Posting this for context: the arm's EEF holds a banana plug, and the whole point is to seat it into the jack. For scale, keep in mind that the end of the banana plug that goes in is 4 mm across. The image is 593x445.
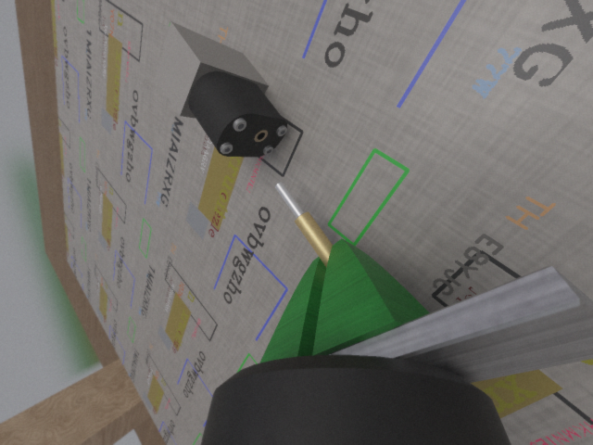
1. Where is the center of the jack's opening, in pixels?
(261, 136)

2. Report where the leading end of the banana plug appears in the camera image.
(278, 183)

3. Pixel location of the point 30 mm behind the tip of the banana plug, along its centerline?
(318, 240)

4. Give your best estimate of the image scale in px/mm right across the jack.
2.2

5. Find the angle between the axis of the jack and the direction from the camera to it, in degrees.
57°

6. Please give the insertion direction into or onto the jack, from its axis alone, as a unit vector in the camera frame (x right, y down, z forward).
[-0.56, -0.80, 0.22]

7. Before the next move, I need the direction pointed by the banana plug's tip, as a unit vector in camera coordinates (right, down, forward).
[-0.56, -0.80, 0.22]

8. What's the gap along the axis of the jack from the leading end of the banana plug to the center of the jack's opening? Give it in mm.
23.5 mm

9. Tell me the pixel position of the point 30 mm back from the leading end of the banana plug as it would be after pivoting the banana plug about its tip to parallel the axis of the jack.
(318, 240)

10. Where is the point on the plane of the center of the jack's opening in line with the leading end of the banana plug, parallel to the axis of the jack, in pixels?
(249, 144)

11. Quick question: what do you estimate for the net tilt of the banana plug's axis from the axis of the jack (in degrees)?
0°
